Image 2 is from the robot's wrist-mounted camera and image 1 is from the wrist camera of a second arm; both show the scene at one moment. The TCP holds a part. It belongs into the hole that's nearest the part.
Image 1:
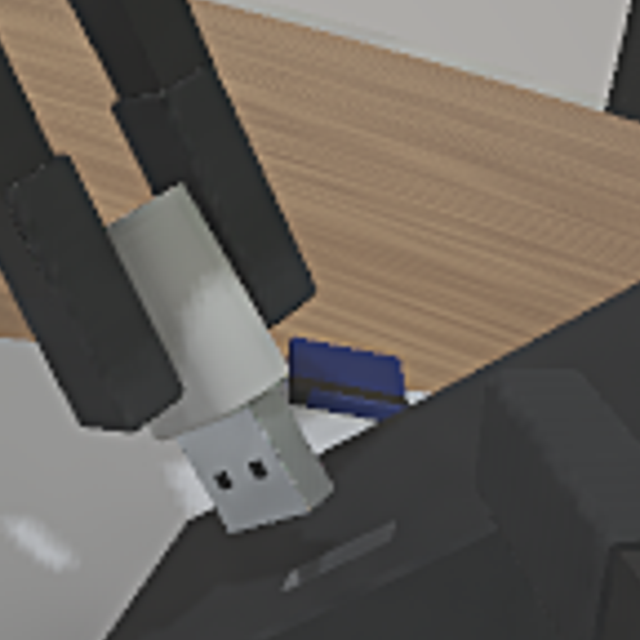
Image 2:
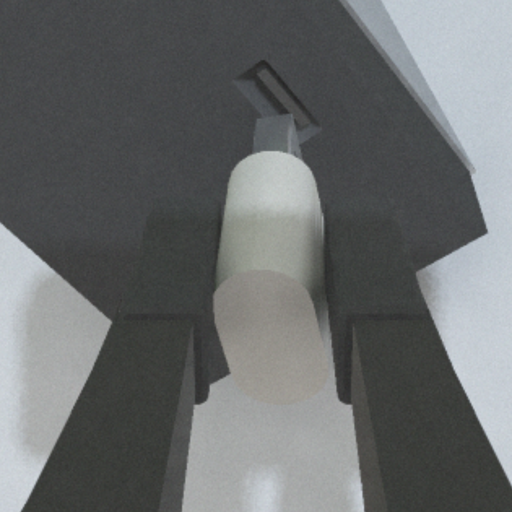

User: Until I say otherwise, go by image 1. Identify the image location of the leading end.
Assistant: (282, 513)
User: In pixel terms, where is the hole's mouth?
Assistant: (339, 555)
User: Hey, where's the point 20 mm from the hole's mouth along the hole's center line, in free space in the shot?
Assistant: (230, 384)
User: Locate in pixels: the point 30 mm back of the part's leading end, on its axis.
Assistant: (128, 247)
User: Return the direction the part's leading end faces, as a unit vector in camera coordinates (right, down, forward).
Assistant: [0.51, 0.86, 0.05]
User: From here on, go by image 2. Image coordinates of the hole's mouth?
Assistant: (278, 105)
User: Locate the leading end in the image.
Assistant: (283, 156)
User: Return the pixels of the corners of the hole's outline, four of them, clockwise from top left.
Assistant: (231, 80), (264, 58), (323, 129), (291, 149)
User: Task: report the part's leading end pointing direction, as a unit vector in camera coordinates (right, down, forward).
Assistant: [0.05, -0.55, 0.83]
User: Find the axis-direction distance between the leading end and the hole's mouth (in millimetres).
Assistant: 5.9 mm
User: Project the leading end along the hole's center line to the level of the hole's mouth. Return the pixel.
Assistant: (283, 131)
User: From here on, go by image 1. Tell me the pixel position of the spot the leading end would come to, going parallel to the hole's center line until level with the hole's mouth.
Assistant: (313, 562)
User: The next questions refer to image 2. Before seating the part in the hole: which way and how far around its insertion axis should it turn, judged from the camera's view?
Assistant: counterclockwise 25°
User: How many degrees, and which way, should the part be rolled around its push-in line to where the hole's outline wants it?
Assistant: 25° counterclockwise.
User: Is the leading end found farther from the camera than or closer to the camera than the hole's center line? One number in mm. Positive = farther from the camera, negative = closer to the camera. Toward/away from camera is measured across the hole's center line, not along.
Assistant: 3.9
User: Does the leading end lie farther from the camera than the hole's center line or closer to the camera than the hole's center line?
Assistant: Farther
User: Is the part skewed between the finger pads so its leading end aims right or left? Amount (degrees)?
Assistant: Right, 3°
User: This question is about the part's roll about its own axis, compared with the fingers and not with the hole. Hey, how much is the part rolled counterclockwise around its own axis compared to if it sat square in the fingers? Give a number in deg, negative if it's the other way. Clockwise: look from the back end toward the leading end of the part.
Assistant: 12
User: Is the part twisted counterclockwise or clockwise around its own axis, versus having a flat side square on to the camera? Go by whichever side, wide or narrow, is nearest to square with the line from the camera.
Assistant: Counterclockwise
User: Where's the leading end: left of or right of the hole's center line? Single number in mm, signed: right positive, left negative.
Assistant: 0.5
